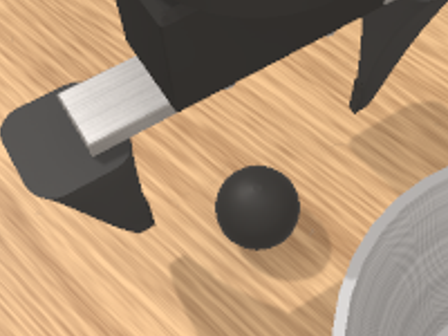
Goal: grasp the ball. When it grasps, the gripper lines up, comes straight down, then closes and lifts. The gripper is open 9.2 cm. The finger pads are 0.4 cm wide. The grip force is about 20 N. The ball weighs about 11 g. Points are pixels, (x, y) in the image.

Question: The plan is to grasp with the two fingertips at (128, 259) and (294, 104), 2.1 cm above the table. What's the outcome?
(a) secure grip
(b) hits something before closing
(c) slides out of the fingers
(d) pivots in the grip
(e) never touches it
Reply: e
